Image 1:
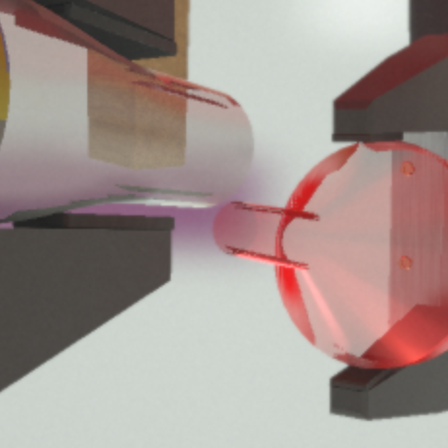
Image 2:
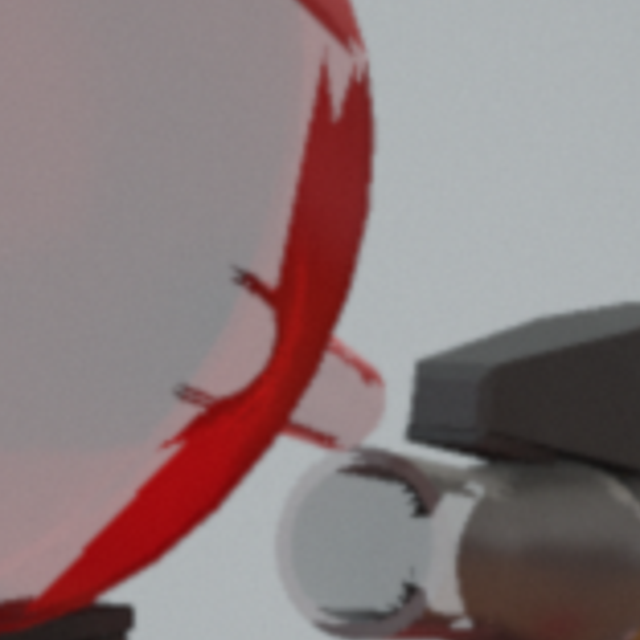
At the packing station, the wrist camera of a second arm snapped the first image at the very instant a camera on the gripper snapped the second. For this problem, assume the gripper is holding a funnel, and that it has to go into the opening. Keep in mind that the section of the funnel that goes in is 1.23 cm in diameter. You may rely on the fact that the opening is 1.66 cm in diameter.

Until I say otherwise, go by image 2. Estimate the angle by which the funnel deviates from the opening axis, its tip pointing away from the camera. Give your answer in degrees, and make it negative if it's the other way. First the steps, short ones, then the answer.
Tip at (340, 402)
50 mm back along its center line: (58, 251)
If it were straight, that would be at (11, 312)
The difference has a component of 30.9 px nearer to the camera
At about 10.86 px/mm, that's 30.9 / 10.86 = 2.8 mm
Its back end leans asin(2.8 / 50) = 3° that way, so its tip points further from the camera
Final answer: 3

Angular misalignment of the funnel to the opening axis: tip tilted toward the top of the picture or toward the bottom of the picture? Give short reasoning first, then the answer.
Tip at (340, 402)
50 mm back along its center line: (58, 251)
If it were straight, that would be at (11, 312)
The difference has a component of 67.4 px toward the top of the picture
At about 13.88 px/mm, that's 67.4 / 13.88 = 4.9 mm
Its back end leans asin(4.9 / 50) = 6° that way, so its tip points toward the bottom of the picture
Final answer: Down
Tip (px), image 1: (234, 228)
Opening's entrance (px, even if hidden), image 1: (202, 148)
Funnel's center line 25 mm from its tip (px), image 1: (302, 240)
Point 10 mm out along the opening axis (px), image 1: (232, 153)
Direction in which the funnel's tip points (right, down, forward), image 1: [-0.52, -0.08, -0.85]
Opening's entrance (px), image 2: (360, 543)
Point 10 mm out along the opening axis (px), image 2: (313, 537)
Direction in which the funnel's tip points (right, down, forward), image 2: [0.41, 0.21, 0.89]
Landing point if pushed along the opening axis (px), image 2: (382, 414)
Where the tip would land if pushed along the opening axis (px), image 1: (206, 227)

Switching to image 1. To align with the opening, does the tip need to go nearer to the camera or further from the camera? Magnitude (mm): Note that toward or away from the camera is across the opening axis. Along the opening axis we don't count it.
2.3 mm further

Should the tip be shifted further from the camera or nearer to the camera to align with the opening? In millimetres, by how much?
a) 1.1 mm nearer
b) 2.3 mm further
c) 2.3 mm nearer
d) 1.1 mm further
b
